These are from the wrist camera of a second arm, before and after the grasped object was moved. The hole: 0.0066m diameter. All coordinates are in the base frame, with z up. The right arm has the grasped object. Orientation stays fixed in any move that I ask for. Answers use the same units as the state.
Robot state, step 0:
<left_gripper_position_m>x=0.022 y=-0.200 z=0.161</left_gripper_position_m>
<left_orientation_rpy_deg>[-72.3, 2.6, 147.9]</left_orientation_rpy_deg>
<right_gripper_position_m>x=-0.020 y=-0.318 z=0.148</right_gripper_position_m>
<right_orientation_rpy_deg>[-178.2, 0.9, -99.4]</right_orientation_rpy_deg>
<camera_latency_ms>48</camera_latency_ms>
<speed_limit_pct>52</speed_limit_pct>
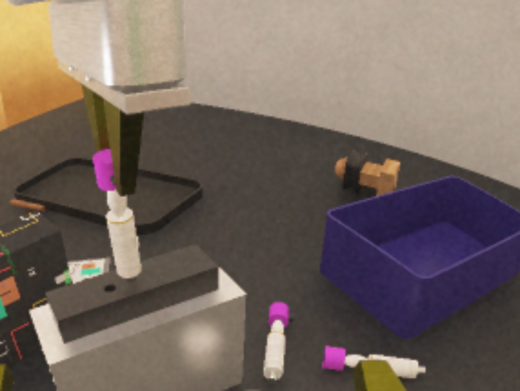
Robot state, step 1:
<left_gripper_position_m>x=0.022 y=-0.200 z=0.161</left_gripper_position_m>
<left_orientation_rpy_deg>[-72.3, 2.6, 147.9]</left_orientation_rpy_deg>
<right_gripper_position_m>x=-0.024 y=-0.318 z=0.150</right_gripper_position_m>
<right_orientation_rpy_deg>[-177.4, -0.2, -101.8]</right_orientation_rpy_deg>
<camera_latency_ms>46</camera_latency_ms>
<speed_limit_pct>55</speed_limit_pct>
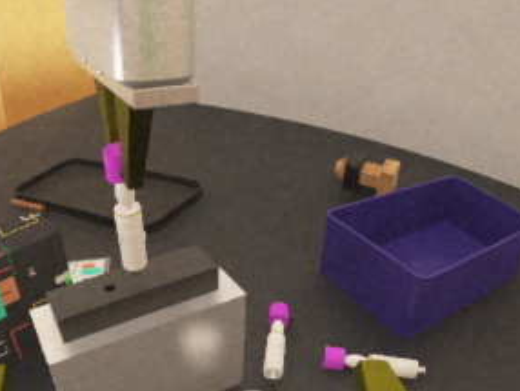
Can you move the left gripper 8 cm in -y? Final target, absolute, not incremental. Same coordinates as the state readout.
x=0.022 y=-0.280 z=0.161
